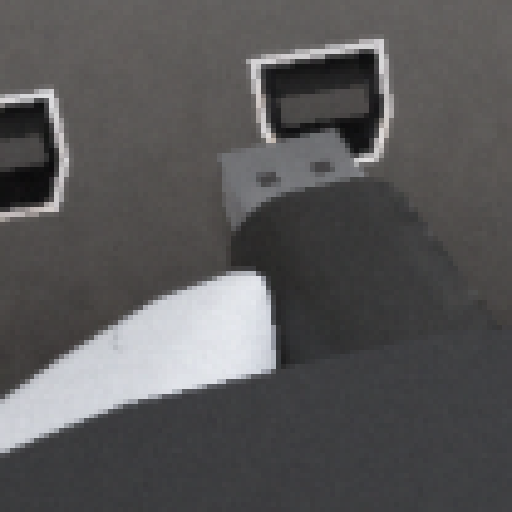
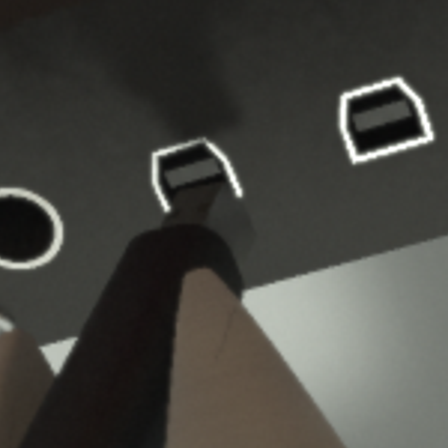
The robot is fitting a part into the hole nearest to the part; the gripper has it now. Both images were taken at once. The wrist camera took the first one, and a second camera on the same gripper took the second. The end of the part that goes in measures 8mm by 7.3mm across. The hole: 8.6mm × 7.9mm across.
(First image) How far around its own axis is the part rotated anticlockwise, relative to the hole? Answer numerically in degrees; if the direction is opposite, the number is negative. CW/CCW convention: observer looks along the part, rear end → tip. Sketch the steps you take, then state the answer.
Across its tip, its midline runs from (224, 203) to (340, 177)
Matched to the hole, that would run from (224, 203) to (340, 177)
So it's rolled about 0°
Answer: 0
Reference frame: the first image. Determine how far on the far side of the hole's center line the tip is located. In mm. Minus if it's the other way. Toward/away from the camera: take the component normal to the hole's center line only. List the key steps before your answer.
The first image: tip at (282, 190), hole at (324, 109)
The second image: tip at (213, 212), hole at (191, 176)
Let g be the gap along the axis, d the offset away from the first image's camera, and s the offset to the right in the first image
s ≈ -4.0 mm
In the first image it looks 4.5 mm out along the axis: 0.31 g + 0.95 d + 0.04 s = 4.5
In the second image it looks 3.7 mm out along the axis: 0.52 g - 0.74 d + 0.43 s = 3.7
Solving: g = 11.9 mm, d = 1.0 mm
Answer: 1.0
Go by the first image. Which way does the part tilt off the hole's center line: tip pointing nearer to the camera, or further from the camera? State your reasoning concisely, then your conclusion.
Tip at (282, 190)
20 mm back along its center line: (360, 326)
If it were straight, that would be at (301, 309)
The difference has a component of 30.1 px further from the camera
At about 15.9 px/mm, that's 30.1 / 15.9 = 1.9 mm
Its rear end leans asin(1.9 / 20) = 5° that way, so its tip points nearer to the camera
Answer: nearer
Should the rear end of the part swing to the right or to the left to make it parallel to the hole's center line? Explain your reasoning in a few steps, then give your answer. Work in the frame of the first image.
Tip at (282, 190)
20 mm back along its center line: (360, 326)
If it were straight, that would be at (301, 309)
The difference has a component of 55.3 px to the right
At about 17.41 px/mm, that's 55.3 / 17.41 = 3.2 mm
Its rear end leans asin(3.2 / 20) = 9° that way, so its tip points to the left
Answer: left
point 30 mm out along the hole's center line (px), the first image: (362, 266)
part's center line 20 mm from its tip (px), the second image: (165, 313)
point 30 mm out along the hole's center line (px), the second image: (171, 328)
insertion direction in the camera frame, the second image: [0.07, -0.59, 0.81]
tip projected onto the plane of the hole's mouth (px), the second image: (218, 158)
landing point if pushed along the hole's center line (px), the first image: (273, 134)
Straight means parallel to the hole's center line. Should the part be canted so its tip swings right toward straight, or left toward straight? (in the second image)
Left
